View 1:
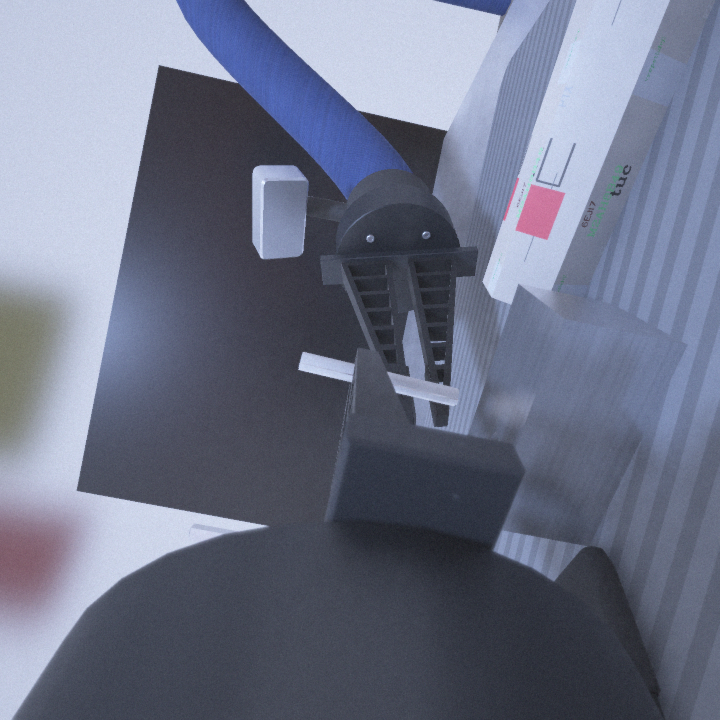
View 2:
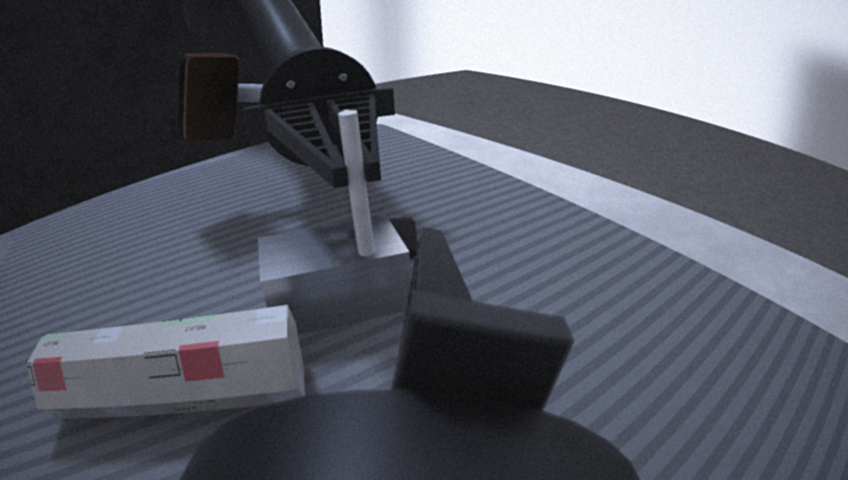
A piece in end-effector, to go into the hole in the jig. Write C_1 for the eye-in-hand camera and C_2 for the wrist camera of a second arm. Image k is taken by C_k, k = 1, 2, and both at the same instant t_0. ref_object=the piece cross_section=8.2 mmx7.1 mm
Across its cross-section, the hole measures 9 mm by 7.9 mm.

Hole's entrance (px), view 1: [493, 444]
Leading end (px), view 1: [455, 397]
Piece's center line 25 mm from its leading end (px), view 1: [393, 382]
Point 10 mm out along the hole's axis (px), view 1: [463, 438]
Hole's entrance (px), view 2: [354, 234]
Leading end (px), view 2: [366, 251]
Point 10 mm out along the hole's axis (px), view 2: [352, 216]
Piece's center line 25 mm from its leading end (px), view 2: [359, 199]
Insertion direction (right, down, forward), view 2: [0.03, 0.87, 0.49]
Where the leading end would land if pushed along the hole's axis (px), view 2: [368, 266]
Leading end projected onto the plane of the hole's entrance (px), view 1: [474, 401]

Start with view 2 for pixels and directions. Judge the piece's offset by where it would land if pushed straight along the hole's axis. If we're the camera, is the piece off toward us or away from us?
toward us

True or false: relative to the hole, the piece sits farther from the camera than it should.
False

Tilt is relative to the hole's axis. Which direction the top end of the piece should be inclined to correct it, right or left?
It should be inclined to the right.

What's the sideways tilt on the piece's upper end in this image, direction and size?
Left, 2°

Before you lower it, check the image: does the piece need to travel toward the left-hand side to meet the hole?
Yes

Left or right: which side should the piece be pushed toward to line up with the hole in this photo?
left

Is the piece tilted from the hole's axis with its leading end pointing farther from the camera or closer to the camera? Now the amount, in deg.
0°
